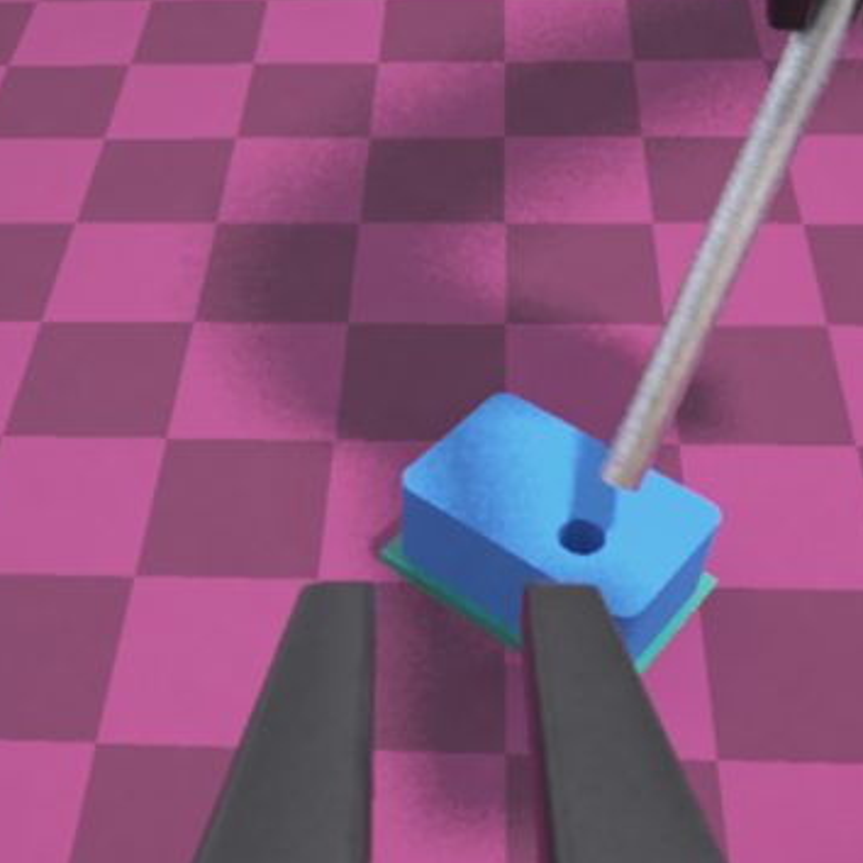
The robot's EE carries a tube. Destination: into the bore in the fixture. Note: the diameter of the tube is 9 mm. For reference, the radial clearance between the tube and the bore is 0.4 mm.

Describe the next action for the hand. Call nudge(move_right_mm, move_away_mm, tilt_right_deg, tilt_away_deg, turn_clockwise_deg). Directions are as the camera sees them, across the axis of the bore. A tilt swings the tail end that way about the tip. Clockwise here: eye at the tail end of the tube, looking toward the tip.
nudge(-5.1, -4.3, -12, -29, 0)
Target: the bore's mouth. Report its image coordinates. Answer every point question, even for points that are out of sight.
[581, 535]
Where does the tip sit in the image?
[619, 481]
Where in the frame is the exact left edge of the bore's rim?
[557, 531]
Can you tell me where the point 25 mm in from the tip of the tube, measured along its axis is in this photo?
[671, 365]
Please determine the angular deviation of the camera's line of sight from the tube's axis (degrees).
75°
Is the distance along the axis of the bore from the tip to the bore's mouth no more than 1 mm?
No
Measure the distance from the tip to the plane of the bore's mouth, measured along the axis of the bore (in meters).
0.0133 m
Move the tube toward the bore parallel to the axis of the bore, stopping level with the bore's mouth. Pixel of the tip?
[609, 525]
